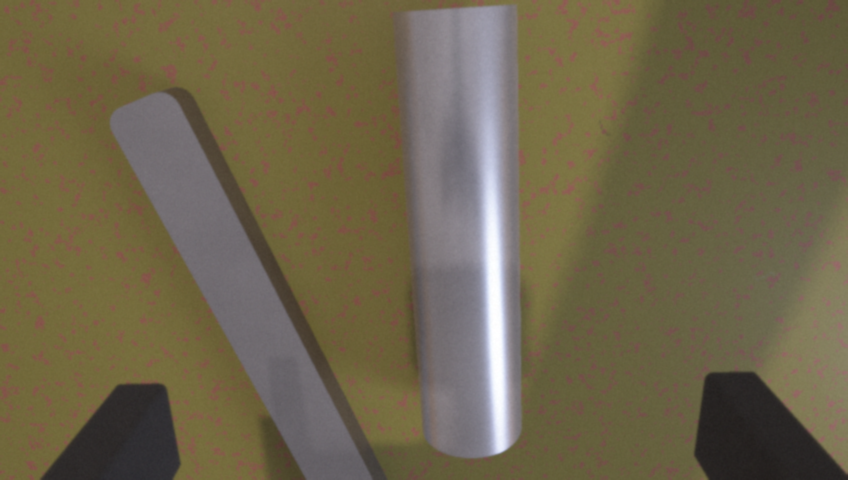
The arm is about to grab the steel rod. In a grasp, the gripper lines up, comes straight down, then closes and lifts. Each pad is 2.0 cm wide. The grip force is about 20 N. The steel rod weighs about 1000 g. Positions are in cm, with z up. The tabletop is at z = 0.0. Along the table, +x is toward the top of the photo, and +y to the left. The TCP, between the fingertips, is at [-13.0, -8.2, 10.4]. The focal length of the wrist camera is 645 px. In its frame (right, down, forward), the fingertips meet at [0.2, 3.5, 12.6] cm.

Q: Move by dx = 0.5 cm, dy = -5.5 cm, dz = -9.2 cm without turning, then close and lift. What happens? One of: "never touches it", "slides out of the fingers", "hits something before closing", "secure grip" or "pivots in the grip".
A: hits something before closing

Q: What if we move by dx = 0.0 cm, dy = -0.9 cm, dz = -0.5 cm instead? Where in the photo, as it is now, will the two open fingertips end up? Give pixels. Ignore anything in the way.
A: [230, 408] and [732, 398]

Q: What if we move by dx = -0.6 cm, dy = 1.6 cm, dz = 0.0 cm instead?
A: [99, 448] and [607, 439]
